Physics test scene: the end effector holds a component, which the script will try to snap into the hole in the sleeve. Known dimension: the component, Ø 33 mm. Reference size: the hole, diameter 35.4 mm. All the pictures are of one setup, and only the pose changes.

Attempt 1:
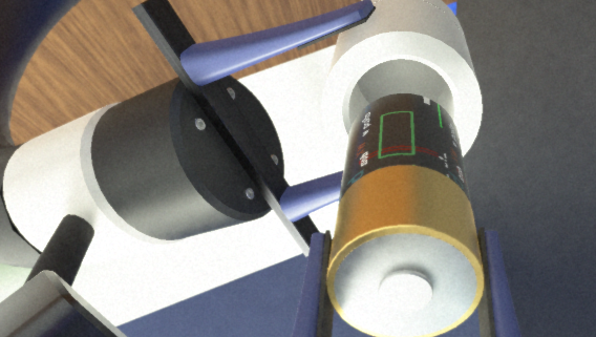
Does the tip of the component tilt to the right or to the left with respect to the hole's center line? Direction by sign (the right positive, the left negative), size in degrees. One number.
0

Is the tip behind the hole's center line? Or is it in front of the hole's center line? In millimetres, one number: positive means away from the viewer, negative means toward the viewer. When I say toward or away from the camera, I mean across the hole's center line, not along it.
-1

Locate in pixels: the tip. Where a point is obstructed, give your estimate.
(403, 146)

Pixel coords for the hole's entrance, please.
(401, 115)

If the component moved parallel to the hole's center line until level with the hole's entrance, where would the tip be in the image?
(403, 113)

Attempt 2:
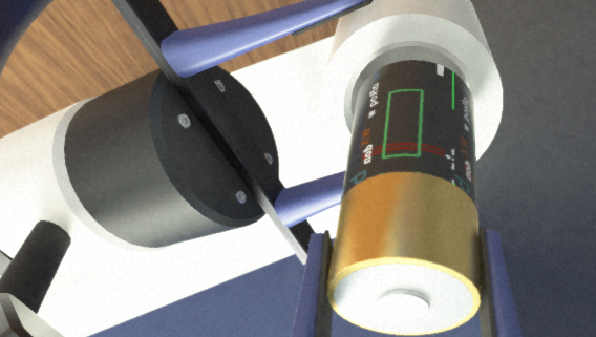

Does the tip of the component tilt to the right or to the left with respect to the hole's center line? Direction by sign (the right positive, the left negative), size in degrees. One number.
5

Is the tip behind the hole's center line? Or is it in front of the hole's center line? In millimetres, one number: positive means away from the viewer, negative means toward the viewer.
-3

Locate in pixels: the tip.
(415, 110)

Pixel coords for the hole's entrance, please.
(411, 110)

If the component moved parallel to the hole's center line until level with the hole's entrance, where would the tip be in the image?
(414, 101)
